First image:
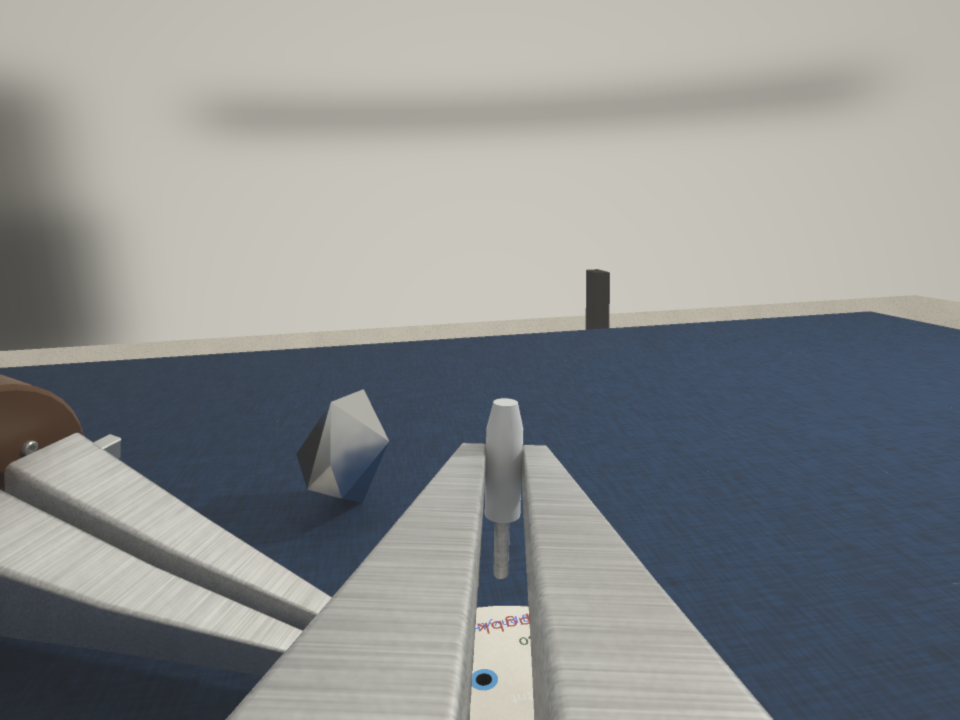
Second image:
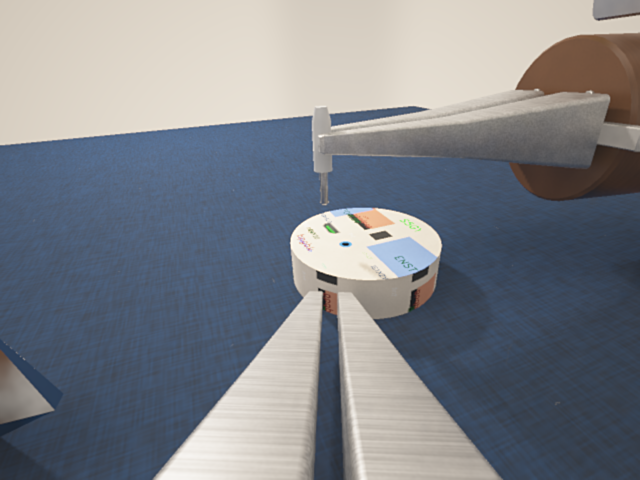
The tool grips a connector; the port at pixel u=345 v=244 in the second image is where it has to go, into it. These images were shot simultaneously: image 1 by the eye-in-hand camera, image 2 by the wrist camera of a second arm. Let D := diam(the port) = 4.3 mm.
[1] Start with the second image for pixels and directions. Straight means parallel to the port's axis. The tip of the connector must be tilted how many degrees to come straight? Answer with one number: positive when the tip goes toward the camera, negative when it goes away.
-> -3°
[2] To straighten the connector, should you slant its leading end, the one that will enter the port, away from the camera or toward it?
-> away
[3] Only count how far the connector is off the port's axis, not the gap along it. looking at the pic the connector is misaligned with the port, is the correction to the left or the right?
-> to the right
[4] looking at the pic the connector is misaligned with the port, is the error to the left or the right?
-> to the left
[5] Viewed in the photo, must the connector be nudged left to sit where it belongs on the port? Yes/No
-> No
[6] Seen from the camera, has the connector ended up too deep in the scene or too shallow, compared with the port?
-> Too deep
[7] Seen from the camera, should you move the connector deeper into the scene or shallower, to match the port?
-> Shallower
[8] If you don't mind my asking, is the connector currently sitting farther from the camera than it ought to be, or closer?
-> farther
